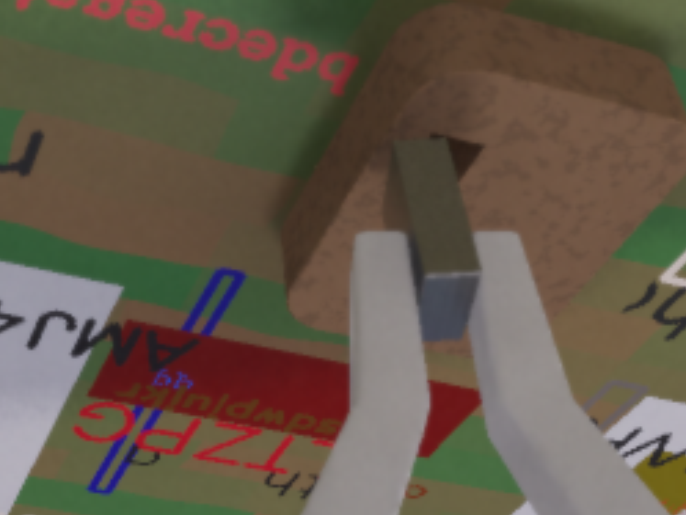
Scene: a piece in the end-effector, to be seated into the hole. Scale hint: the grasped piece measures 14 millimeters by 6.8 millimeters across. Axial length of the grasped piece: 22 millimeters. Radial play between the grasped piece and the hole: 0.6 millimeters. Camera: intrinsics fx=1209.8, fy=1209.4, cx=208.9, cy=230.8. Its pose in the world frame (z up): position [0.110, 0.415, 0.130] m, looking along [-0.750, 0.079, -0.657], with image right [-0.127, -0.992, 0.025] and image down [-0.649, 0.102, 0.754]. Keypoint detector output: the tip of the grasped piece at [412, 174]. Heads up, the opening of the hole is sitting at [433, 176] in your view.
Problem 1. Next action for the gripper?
Tilt the piece's back end 2° left and 3° toward the camera, pivoting on its tip. Twist it 19° clockwise, as seen from its back end. Shift the piece 2.7 mm right and 6.9 mm away from the camera. Then push it straight in.

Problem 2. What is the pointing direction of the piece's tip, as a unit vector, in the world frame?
[0.04, 0.04, -1.00]

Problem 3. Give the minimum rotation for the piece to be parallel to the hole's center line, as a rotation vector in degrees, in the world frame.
[-3, 2, 0]

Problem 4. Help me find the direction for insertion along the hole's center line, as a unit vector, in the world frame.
[0.00, 0.00, -1.00]

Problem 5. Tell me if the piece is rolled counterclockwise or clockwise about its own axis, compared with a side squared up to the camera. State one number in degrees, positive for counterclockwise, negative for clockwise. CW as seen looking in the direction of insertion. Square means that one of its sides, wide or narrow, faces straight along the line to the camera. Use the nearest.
-16

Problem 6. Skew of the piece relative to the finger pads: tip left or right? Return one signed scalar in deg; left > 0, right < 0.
+4

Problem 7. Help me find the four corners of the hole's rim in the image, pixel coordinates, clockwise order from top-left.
[431, 132], [485, 145], [434, 217], [383, 205]

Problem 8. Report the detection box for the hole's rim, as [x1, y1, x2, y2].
[383, 132, 485, 217]

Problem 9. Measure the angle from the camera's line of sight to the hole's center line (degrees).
48°

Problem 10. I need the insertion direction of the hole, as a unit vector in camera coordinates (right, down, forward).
[-0.02, -0.75, 0.66]

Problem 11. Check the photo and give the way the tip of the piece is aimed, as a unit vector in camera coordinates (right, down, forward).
[-0.07, -0.77, 0.63]

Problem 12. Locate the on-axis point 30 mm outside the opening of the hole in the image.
[469, 352]

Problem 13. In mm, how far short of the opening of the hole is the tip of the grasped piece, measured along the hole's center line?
5.2 mm

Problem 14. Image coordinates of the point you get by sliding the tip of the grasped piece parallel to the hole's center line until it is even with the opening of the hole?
[407, 146]

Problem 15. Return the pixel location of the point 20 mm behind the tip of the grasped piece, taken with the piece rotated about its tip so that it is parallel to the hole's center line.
[434, 293]

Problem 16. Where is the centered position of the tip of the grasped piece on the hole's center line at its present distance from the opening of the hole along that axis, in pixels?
[438, 204]
